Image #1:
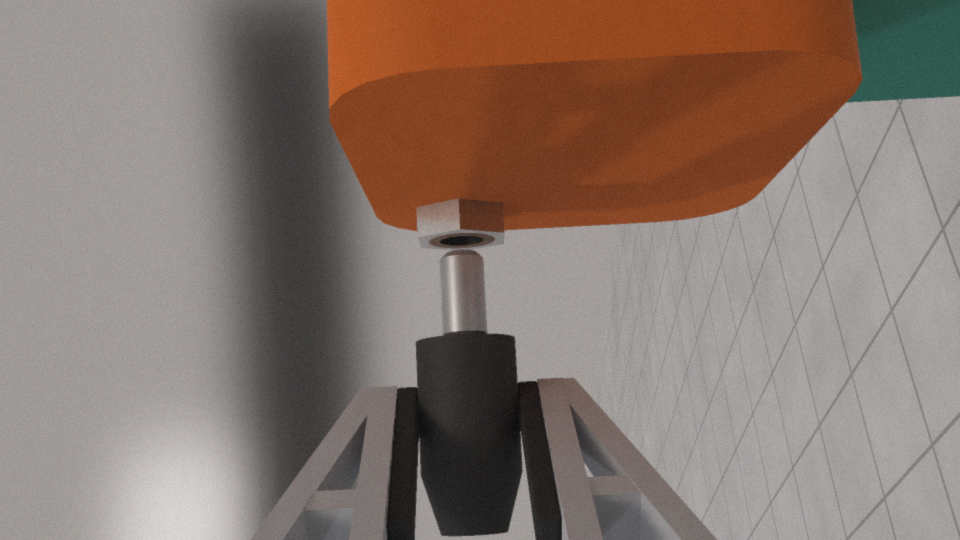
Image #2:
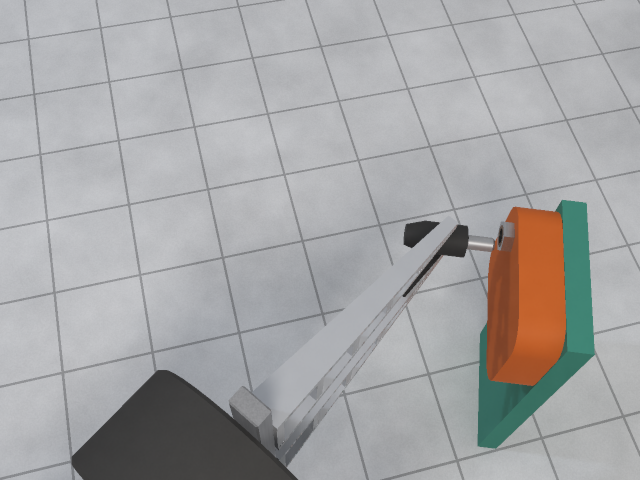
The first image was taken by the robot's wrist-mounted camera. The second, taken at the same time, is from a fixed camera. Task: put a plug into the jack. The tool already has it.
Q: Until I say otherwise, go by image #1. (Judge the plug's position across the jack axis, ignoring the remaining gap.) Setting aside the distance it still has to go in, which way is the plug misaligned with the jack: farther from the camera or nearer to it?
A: Nearer
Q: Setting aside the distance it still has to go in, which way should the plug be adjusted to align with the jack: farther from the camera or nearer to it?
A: Farther
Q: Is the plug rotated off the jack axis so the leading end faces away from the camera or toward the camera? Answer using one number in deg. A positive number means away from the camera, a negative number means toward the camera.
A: 0
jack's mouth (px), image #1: [461, 240]
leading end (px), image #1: [461, 252]
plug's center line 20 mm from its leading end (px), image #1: [468, 414]
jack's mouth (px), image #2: [500, 235]
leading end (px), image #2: [493, 245]
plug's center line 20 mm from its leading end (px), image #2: [441, 238]
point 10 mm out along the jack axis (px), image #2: [474, 232]
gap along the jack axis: 2.6 mm
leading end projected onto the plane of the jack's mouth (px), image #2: [500, 246]
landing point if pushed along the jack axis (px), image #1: [460, 232]
